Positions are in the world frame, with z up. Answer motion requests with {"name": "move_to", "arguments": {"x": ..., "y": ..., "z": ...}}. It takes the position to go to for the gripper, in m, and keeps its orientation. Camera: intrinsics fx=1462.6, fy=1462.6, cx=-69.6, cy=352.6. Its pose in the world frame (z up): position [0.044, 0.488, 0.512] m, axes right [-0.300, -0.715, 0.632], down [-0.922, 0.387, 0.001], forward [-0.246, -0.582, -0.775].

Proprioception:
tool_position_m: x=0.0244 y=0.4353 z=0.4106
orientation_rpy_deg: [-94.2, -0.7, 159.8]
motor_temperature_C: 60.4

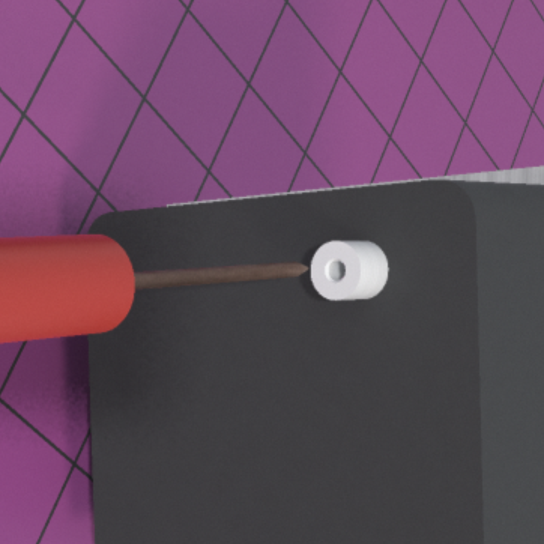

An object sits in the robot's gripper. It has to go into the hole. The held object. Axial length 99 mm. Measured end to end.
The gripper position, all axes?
x=0.0244 y=0.4353 z=0.4106

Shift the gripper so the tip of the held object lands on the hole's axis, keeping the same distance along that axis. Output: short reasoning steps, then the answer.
Now at x=0.0244 y=0.4353 z=0.4106
Move by x=-0.0004 y=0.0001 z=0.0026
x: 0.0244 - 0.0004 = 0.0240
y: 0.4353 + 0.0001 = 0.4354
z: 0.4106 + 0.0026 = 0.4132
Answer: {"name": "move_to", "arguments": {"x": 0.0240, "y": 0.4354, "z": 0.4132}}
